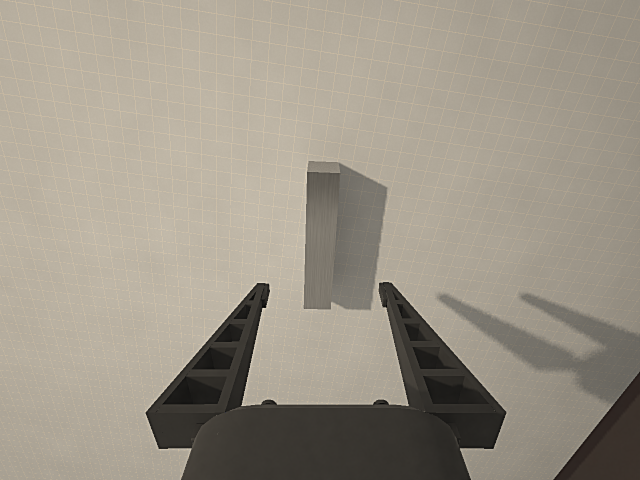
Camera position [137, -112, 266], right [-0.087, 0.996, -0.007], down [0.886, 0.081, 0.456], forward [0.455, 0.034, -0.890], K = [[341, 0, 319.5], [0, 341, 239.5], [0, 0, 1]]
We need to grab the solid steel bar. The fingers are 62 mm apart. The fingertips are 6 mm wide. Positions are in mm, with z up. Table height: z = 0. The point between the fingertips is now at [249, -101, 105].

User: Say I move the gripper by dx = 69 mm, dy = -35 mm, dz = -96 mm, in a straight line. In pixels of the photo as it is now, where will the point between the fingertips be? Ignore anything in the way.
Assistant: [277, 284]

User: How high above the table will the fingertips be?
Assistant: 9 mm

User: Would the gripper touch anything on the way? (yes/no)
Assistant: yes

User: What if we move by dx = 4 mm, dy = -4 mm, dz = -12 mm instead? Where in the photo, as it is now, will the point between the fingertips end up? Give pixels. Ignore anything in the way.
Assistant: [317, 280]

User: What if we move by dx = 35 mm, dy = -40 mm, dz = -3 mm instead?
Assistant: [254, 326]
